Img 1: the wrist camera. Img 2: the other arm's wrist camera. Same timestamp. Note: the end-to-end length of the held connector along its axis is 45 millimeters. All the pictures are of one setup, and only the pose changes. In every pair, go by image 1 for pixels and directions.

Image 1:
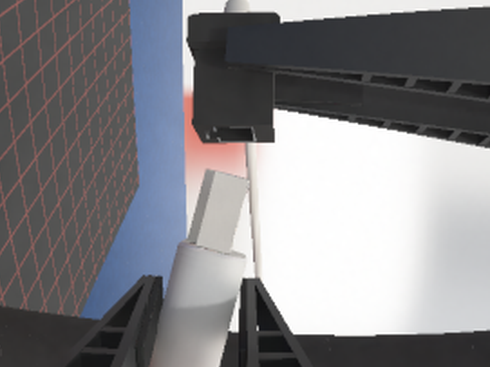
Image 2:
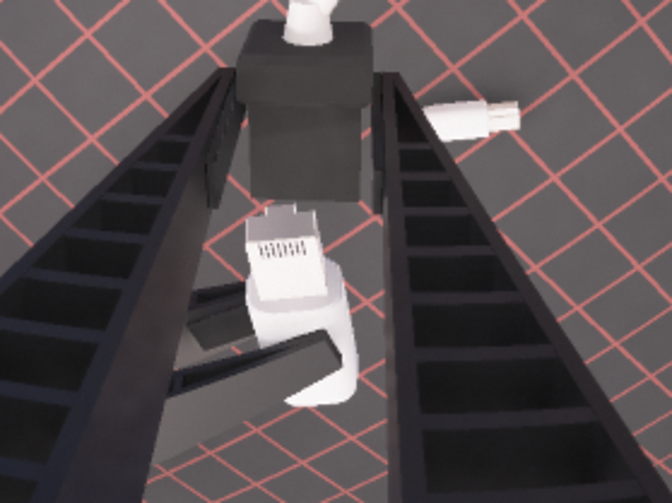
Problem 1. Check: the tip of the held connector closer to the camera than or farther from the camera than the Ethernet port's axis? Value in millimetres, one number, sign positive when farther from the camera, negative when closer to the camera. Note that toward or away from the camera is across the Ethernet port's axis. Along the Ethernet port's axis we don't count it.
-4.7
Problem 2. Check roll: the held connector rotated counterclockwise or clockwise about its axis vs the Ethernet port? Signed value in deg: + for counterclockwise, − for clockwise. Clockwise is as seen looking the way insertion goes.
-4
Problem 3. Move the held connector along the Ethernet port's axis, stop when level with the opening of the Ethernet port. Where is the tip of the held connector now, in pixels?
x=234, y=128
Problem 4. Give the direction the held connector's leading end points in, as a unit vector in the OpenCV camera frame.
[0.25, -0.96, 0.11]

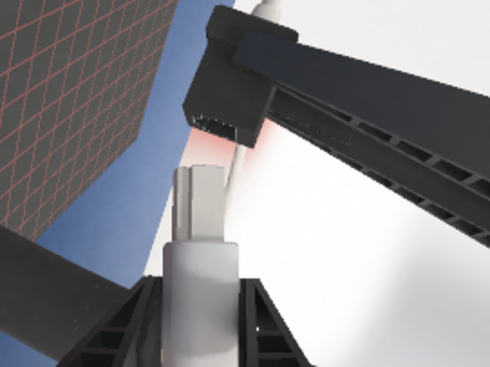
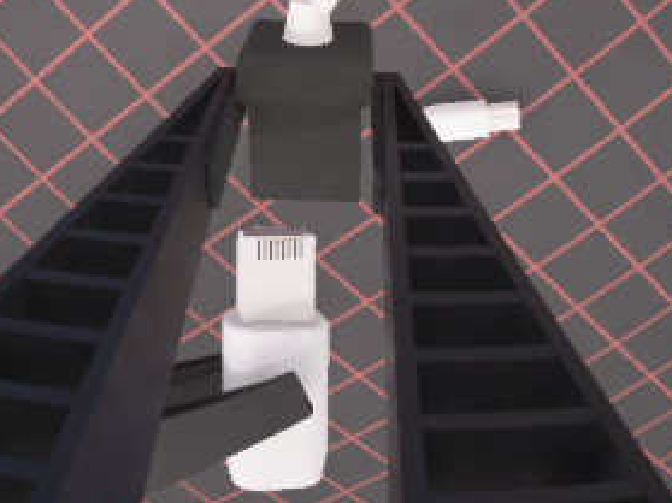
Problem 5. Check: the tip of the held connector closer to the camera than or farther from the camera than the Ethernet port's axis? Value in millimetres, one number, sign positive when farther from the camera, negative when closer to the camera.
-5.4
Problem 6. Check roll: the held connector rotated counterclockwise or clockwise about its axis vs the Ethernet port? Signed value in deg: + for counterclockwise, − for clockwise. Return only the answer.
-18
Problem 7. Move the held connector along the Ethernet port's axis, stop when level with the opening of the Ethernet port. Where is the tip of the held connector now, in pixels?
x=220, y=123
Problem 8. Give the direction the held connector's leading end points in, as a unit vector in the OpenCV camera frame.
[0.01, -0.97, 0.25]

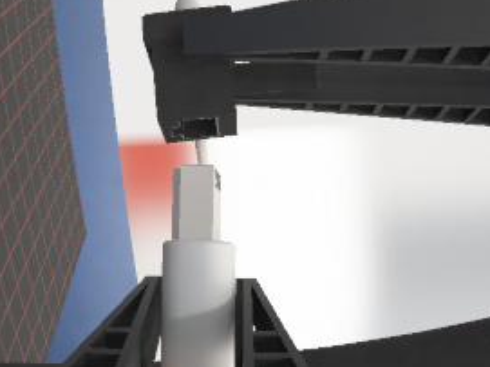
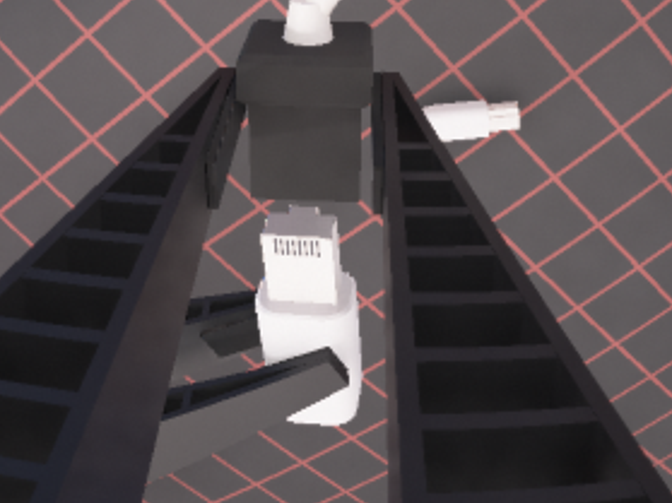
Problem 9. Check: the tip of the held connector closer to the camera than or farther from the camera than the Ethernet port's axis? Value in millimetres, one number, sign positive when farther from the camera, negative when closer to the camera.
-1.6
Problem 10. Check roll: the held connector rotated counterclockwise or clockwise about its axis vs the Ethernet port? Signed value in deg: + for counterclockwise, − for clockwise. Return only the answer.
+6
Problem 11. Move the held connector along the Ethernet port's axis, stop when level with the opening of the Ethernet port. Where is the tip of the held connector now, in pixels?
x=197, y=126
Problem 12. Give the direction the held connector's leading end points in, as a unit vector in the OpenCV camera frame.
[0.01, -0.97, 0.25]

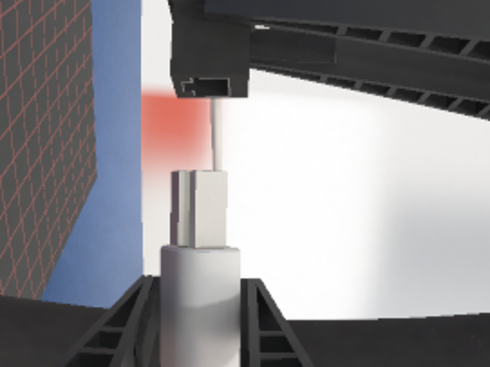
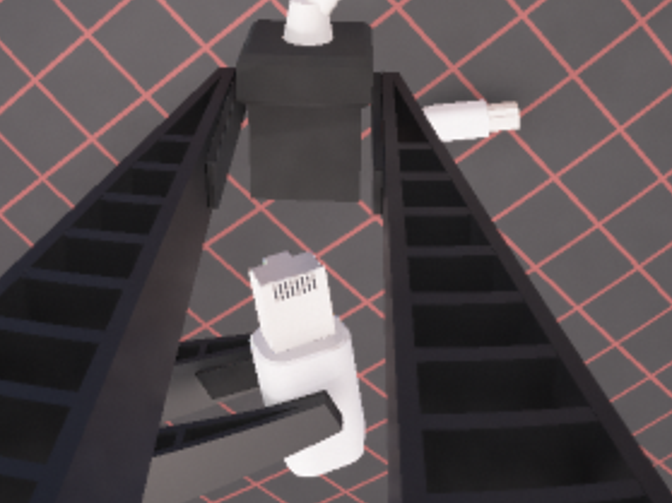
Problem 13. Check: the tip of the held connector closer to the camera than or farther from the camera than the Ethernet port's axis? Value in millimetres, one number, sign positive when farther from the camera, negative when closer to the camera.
-4.0
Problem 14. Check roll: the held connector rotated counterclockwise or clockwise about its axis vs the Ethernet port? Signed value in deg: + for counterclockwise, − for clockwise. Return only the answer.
-25
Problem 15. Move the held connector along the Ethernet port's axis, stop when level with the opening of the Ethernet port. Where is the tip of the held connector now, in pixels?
x=203, y=81
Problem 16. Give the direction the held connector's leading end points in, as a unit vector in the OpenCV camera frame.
[0.01, -0.99, 0.12]

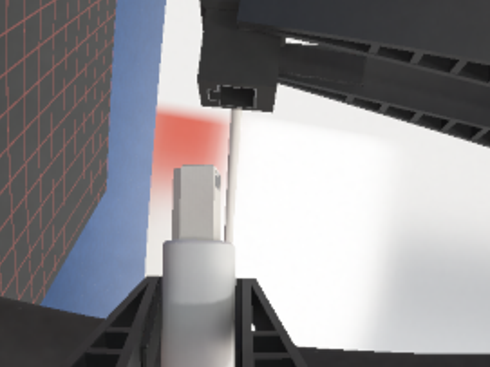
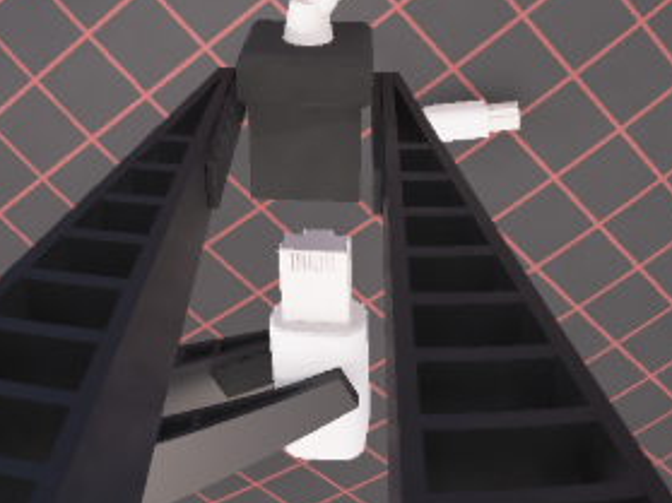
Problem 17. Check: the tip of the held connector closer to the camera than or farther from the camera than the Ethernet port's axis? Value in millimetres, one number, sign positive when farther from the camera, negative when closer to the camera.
+1.0
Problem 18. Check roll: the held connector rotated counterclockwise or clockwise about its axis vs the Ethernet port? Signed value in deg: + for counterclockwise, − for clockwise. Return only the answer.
+5
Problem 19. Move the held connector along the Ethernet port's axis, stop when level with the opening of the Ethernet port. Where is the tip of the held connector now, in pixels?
x=210, y=95
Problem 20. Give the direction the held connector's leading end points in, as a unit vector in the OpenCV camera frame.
[0.01, -0.97, 0.25]
